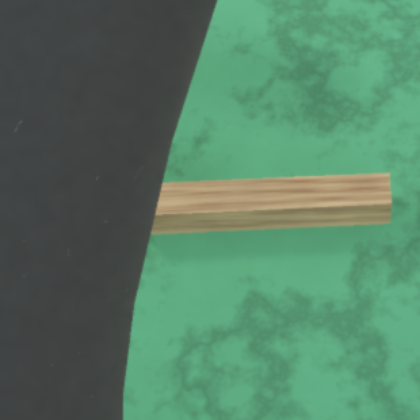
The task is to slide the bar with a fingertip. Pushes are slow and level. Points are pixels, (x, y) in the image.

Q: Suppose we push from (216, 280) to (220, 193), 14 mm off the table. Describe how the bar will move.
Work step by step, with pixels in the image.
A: In the image, it goes mostly up.
The center of mass is at (266, 204).
The push's line passes left of the center of mass.
Pushing up, left of the center of mass, turns it clockwise.
Answer: It slides, and turns clockwise by about 20° (seen from above).
